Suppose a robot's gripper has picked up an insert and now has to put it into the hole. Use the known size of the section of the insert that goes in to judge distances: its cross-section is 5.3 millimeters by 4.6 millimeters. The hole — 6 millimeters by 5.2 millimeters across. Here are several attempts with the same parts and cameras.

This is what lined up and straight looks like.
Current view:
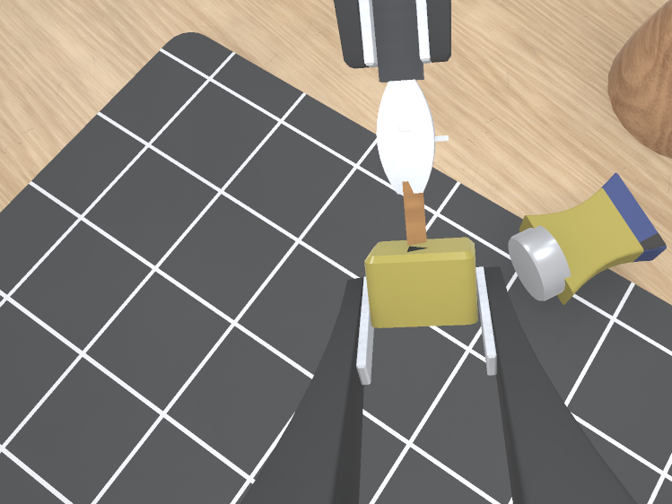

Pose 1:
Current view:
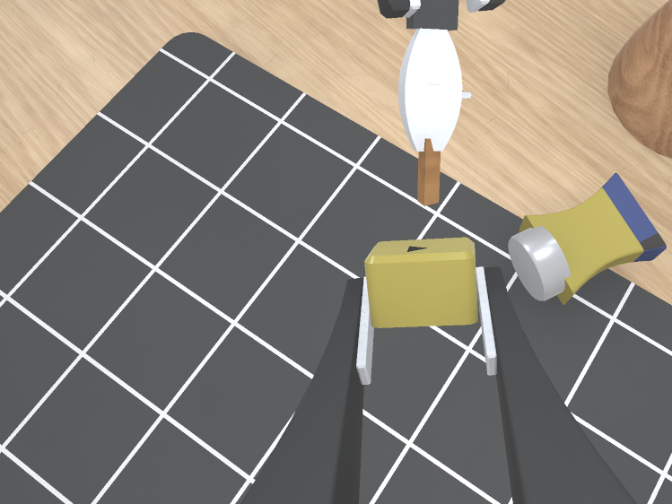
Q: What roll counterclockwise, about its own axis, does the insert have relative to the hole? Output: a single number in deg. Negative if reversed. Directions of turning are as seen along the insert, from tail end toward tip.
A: +22.4
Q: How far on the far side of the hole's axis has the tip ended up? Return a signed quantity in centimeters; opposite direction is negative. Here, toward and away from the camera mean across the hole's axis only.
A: -0.24
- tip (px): (426, 203)
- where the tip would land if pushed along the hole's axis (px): (430, 250)
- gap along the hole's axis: 1.15 cm

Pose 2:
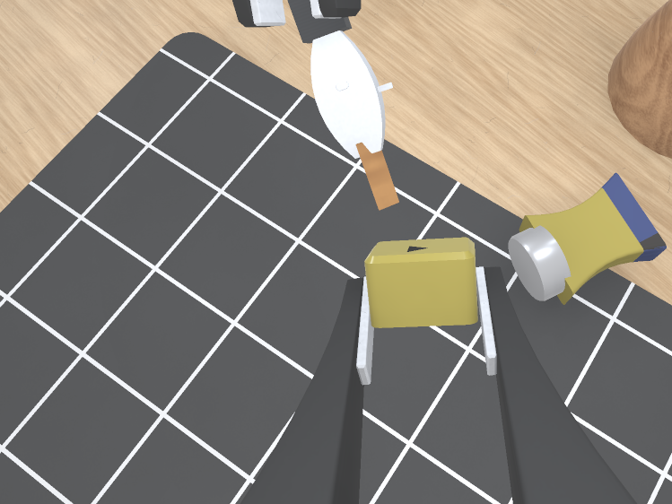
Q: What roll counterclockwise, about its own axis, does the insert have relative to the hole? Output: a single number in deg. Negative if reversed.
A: -2.0
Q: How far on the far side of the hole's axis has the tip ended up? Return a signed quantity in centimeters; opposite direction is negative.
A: -0.62
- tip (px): (387, 206)
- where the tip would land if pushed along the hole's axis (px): (391, 257)
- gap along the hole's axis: 1.22 cm

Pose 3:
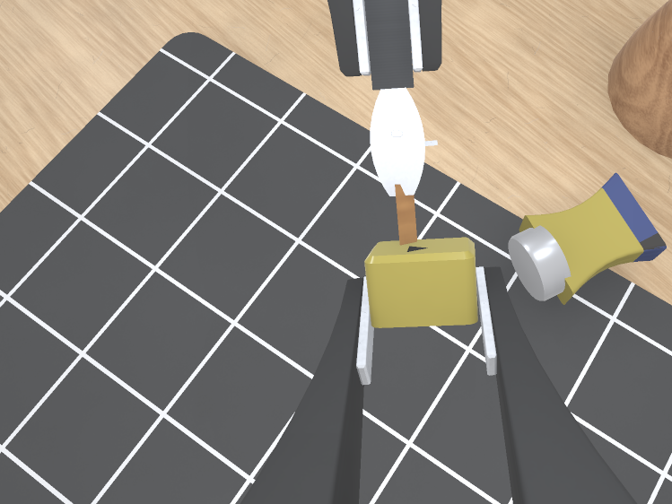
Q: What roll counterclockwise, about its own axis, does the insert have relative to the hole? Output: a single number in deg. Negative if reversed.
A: +6.8
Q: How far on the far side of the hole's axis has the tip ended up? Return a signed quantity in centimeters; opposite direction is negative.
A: +0.65
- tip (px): (405, 242)
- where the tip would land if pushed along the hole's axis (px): (405, 243)
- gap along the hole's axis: 0.02 cm

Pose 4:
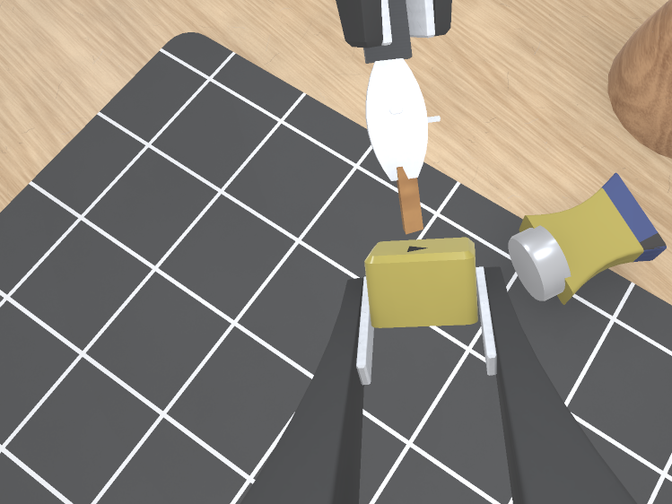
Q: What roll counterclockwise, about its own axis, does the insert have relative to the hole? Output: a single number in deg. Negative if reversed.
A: +12.5
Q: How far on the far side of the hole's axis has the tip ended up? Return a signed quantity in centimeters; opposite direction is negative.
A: -0.53
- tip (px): (410, 231)
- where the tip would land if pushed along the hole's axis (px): (412, 254)
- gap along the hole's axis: 0.56 cm

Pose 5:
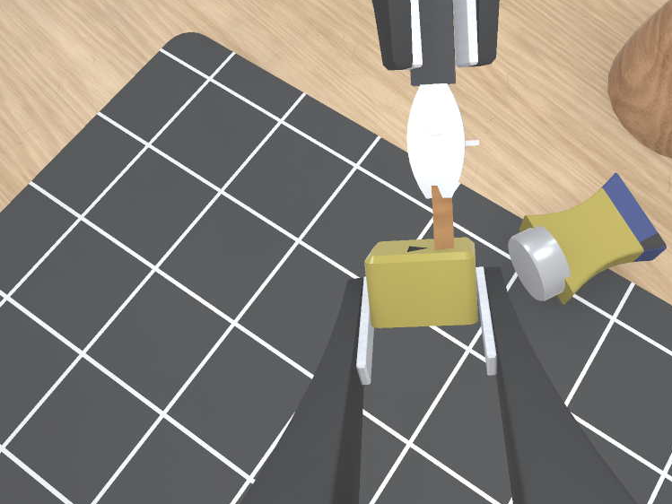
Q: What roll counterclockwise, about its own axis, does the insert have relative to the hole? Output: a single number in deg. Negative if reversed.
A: -1.6
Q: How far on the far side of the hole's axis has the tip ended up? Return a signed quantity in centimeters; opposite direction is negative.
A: -0.20
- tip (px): (441, 248)
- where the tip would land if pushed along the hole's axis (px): (441, 248)
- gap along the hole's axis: 0.02 cm

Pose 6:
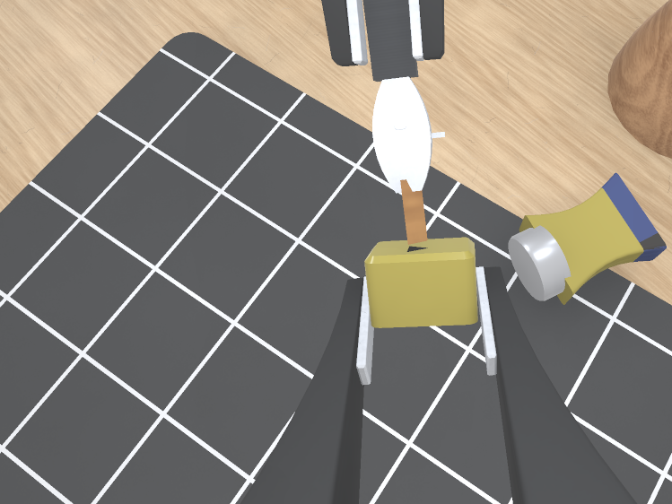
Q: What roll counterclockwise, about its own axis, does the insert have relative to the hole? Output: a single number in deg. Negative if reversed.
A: 0.0
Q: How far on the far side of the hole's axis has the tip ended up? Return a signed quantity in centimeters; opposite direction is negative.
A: -0.14
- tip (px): (415, 241)
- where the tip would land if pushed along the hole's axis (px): (415, 250)
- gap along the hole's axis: 0.21 cm

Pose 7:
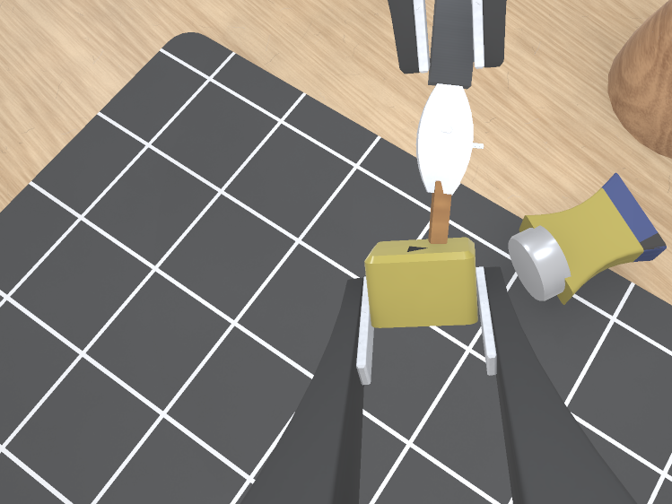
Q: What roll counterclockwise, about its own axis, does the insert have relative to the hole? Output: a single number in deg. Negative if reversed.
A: +10.0
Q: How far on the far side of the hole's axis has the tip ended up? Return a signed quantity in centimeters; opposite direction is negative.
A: +0.20
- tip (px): (435, 242)
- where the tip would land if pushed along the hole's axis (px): (435, 245)
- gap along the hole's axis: 0.06 cm
